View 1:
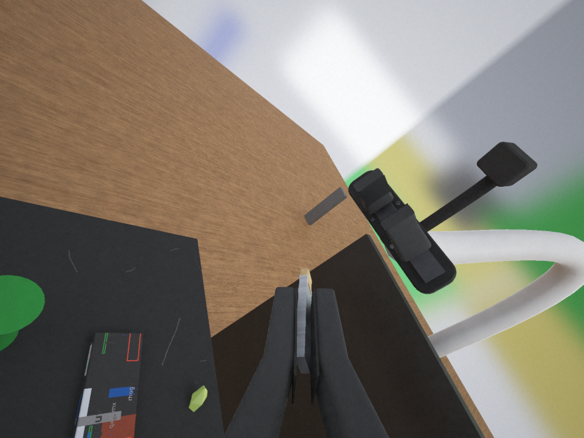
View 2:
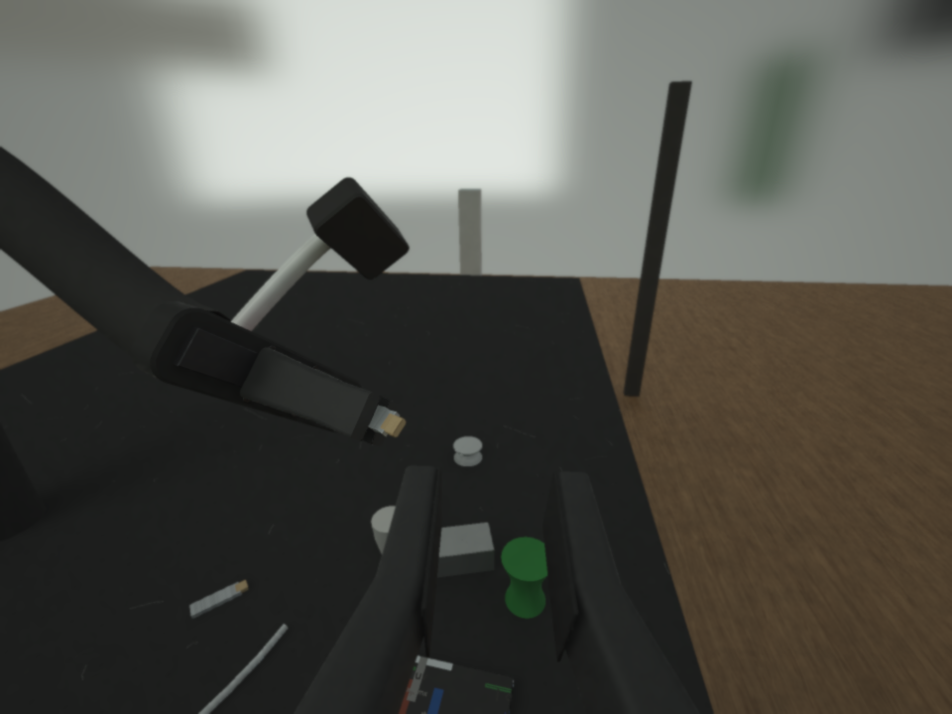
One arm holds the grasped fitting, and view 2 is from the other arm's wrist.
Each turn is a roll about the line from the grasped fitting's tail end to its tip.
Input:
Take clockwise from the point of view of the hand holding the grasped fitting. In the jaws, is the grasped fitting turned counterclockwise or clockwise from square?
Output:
Counterclockwise

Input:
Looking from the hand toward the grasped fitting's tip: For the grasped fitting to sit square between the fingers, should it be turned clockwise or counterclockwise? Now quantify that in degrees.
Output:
14.2° clockwise

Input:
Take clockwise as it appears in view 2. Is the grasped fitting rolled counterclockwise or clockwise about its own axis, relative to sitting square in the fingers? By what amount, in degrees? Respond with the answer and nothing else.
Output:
14.2° clockwise
